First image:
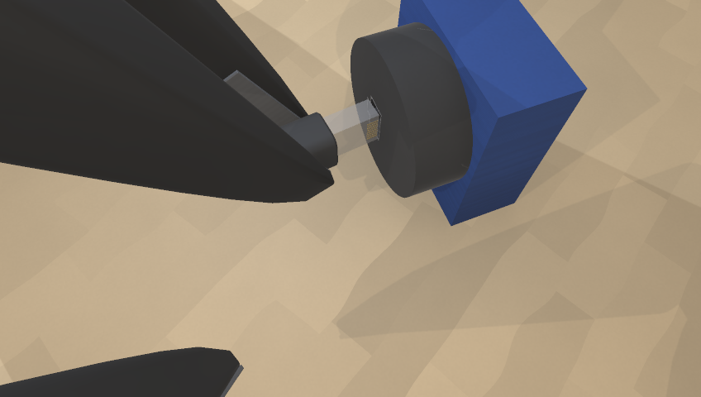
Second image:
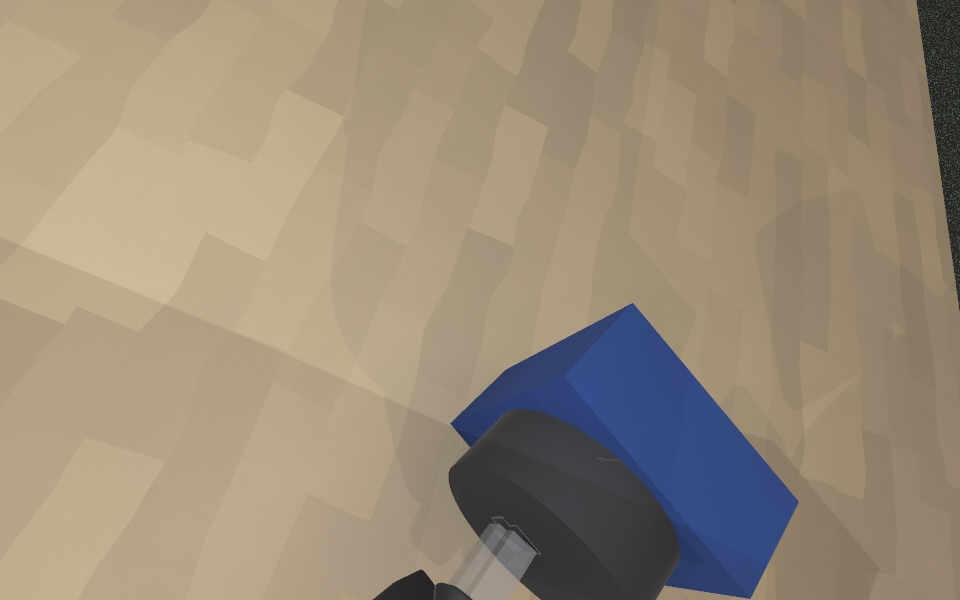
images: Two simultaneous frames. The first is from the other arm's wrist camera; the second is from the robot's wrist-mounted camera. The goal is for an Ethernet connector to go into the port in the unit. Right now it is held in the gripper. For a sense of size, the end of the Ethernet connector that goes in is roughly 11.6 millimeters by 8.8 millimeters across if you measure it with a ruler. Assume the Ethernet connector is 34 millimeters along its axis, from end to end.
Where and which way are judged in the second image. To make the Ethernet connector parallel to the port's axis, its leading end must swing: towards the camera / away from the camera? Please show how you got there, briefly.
If it were straight, the Ethernet connector would be seen about 73° from end-on
It's seen about 75° from end-on
Its rear end leans 75 - 73 = 2° away from the camera, so its leading end points towards the camera
=> away
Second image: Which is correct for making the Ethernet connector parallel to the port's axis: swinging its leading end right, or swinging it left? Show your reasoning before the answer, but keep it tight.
Leading end at (513, 540)
10 mm back along its center line: (485, 582)
If it were straight, that would be at (481, 578)
The difference has a component of 5.3 px right
At about 5.26 px/mm, that's 5.3 / 5.26 = 1.0 mm
Its rear end leans asin(1.0 / 10) = 6° that way, so its leading end points left
=> right
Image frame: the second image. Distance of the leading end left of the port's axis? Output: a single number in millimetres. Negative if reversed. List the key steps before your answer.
Leading end at (513, 540), port at (514, 538)
Gap along the axis ≈ 0.5 mm
Pushed straight in, it lands at (514, 538)
Its miss has a component of 0.1 px left
Scale that way ≈ 5.0 px/mm
Offset = 0.1 / 5.0 = 0.0 mm
=> 0.0
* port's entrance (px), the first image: (375, 118)
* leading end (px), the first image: (373, 119)
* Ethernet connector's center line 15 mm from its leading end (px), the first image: (328, 138)
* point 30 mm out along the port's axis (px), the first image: (278, 148)
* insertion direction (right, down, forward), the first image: [0.93, -0.31, 0.18]
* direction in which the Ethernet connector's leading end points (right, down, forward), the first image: [0.89, -0.40, 0.23]
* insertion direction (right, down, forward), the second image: [0.66, -0.55, 0.51]
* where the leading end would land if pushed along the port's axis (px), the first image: (374, 118)
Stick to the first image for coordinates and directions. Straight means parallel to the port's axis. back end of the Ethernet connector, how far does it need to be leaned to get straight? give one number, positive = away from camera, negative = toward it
+3°
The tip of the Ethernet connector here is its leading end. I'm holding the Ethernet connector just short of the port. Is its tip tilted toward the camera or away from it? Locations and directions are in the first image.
Away from the camera.
